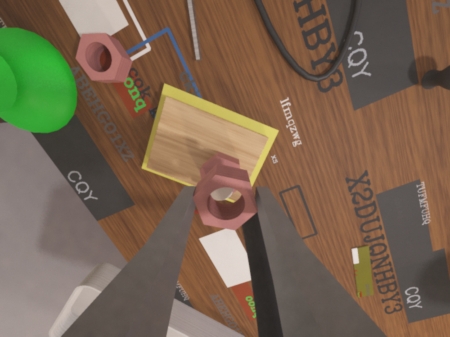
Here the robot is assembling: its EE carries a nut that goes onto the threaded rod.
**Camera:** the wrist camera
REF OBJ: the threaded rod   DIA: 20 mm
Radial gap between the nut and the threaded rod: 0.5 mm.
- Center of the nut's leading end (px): (226, 189)
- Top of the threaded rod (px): (219, 188)
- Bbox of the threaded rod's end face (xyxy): [206, 176, 232, 200]
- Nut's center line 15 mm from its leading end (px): (225, 202)
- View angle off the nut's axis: 28 deg
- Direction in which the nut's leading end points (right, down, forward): [0.01, -0.37, 0.93]
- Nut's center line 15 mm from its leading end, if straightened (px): (225, 200)
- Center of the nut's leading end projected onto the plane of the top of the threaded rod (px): (226, 182)
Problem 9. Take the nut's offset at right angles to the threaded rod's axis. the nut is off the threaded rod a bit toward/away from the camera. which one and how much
toward, 5 mm
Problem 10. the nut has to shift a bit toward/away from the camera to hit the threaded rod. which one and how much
away, 5 mm
